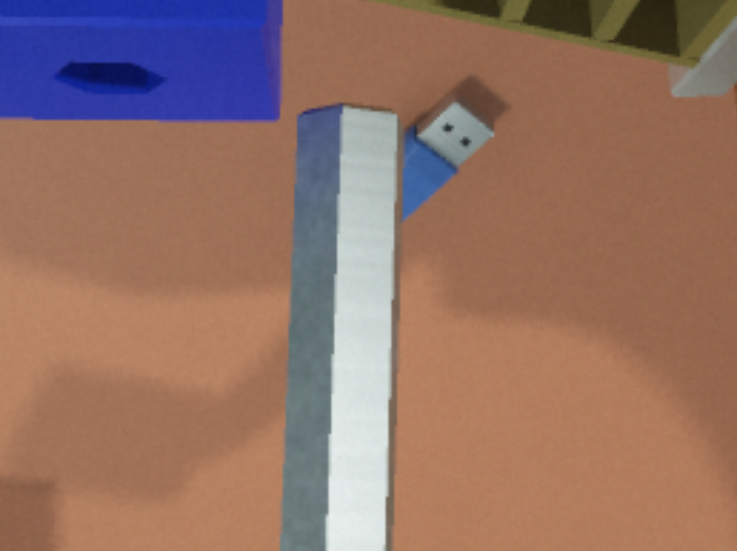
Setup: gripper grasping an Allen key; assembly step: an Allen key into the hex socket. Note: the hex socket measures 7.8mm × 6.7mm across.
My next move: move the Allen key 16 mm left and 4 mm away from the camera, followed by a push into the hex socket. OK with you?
Not yet. Turn the Allen key 19.8 degrees counterclockwise, as seen from its rear end. Then make that move, and slide it straight in.
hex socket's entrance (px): (109, 78)
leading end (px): (352, 116)
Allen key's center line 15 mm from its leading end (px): (344, 351)
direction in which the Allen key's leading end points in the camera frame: [0.04, -0.99, 0.15]
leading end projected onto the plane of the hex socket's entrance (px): (352, 69)
